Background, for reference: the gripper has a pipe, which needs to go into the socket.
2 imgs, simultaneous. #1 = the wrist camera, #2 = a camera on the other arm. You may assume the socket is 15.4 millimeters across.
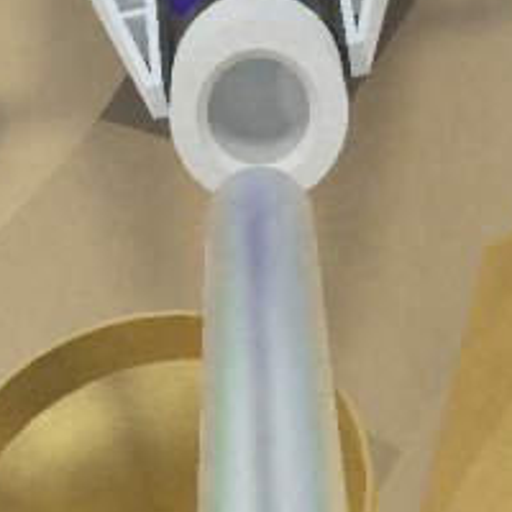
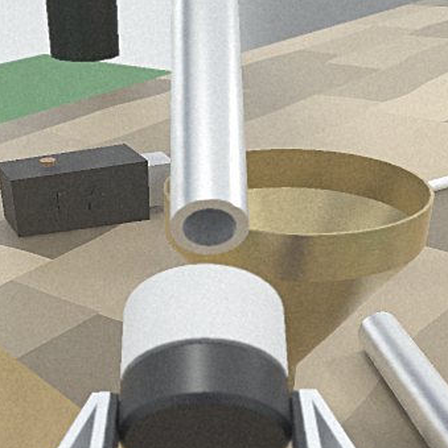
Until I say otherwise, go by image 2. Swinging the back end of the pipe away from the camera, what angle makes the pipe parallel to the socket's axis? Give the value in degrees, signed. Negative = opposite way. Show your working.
Leading end at [209, 227]
50 mm back along its center line: [205, 50]
If it were straight, that would be at [206, 56]
The difference has a component of 6.9 px toward the camera
At about 4.23 px/mm, that's 6.9 / 4.23 = 1.6 mm
Its back end leans asin(1.6 / 50) = 2° that way, so its leading end points away from the camera
So: 2
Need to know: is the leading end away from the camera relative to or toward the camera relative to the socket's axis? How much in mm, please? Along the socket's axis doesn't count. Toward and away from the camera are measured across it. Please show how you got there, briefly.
Image 2: leading end at [209, 227], socket at [203, 318]
Image 1: leading end at [259, 221], socket at [258, 116]
Let g be the gap along the axis, d the offset away from image 2's camera, and s the offset to the right in image 2
s ≈ 1.3 mm
In image 2 it looks 16.8 mm out along the axis: 0.79 g - 0.61 d = 16.8
In image 1 it looks 13.3 mm out along the axis: 0.32 g + 0.94 d + 0.13 s = 13.3
Solving: g = 25.4 mm, d = 5.3 mm
So: away, 5.3 mm
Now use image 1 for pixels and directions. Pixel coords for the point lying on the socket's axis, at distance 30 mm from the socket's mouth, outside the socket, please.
[262, 195]
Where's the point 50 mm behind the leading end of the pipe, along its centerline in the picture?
[266, 384]
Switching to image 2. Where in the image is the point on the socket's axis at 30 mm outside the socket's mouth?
[202, 188]
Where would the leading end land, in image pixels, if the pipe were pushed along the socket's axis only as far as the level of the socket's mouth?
[211, 337]
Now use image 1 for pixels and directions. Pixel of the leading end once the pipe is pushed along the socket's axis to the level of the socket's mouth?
[256, 154]
